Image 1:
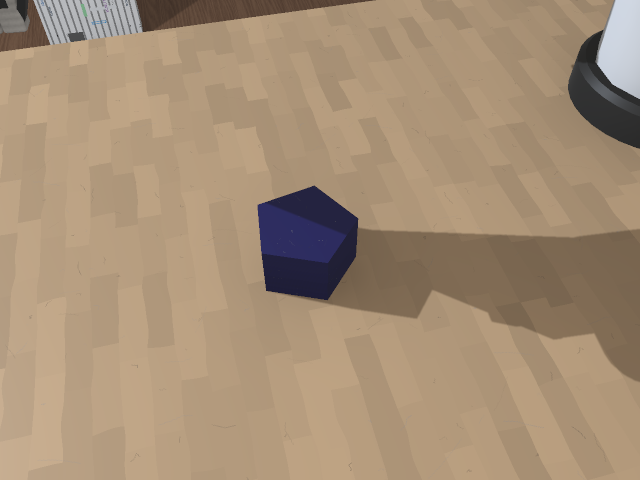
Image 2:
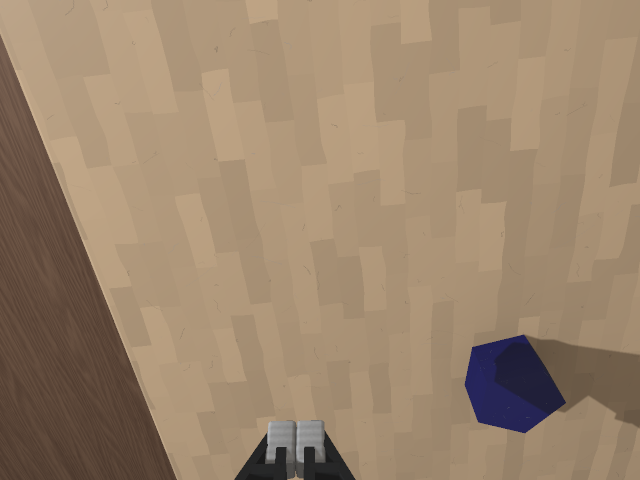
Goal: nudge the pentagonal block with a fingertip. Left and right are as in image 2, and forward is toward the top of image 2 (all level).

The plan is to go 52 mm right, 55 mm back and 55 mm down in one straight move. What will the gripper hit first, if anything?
Nothing
